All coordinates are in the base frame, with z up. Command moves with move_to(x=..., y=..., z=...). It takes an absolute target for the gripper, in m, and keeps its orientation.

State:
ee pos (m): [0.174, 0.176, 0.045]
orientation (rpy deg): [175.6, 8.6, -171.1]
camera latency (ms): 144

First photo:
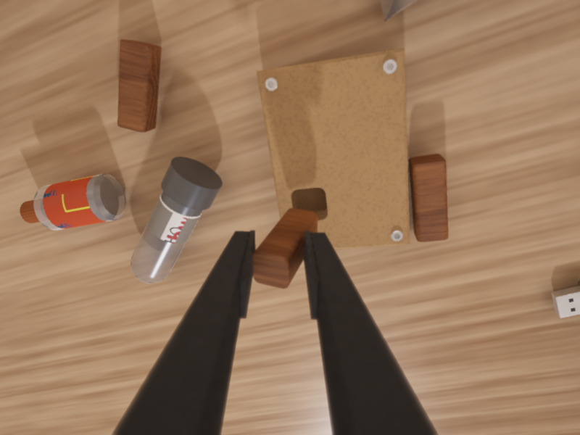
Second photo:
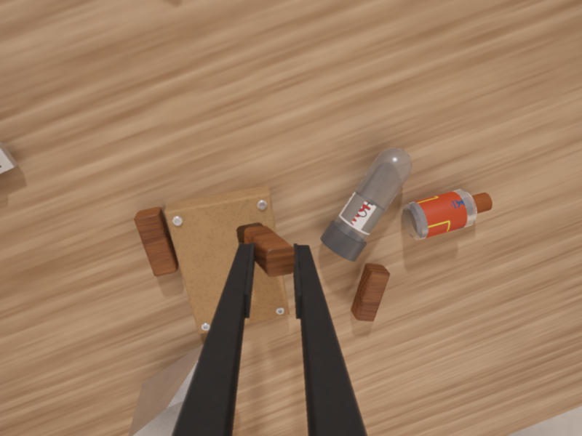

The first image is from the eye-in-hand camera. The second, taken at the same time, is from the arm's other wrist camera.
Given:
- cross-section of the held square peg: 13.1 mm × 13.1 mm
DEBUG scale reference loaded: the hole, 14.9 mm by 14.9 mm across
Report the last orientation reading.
[175.6, 8.6, -171.1]

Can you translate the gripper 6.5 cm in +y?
move_to(x=0.174, y=0.241, z=0.045)
